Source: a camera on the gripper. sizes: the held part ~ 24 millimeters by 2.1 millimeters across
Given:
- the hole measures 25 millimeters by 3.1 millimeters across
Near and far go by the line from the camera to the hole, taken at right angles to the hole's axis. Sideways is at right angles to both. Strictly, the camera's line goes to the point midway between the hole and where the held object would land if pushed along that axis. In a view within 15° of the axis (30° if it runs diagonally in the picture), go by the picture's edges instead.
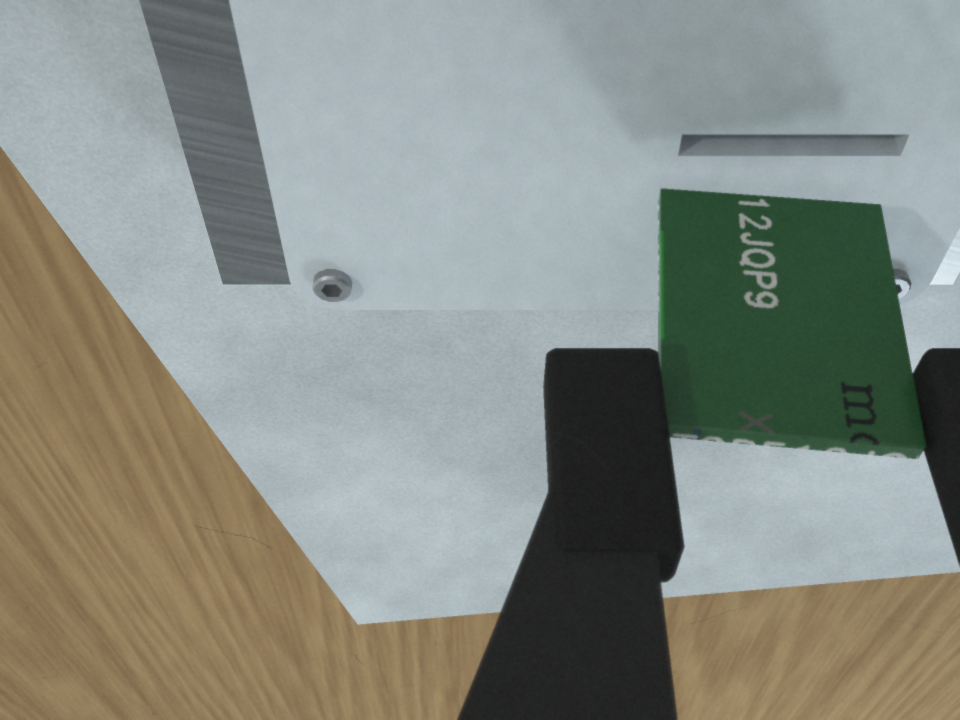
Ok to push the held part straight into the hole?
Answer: No. Swing the held part's tail end 6 deg right and 2 deg to the far side, pivoting on its leading end. Shift the held part 4.0 mm right and 2.7 mm to the near side. Then push it straight in.
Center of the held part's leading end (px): x=767, y=201
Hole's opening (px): x=792, y=145
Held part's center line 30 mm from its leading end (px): x=788, y=424
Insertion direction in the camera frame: [0.00, -0.79, 0.61]
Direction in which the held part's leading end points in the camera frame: [0.11, -0.79, 0.60]
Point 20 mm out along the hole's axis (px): x=829, y=279
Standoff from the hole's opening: 4.8 mm
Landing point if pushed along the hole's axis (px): x=760, y=172
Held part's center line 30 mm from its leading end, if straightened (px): x=822, y=426
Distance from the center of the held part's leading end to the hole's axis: 4.8 mm
